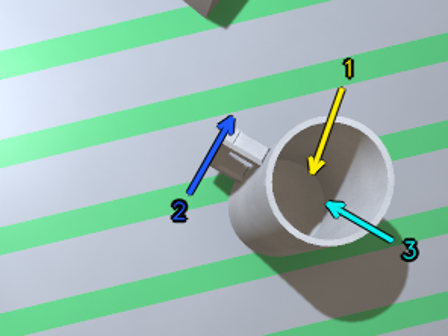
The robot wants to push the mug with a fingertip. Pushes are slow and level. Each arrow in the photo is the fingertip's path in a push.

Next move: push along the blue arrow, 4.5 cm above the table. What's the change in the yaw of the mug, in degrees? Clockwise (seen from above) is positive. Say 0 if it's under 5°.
31
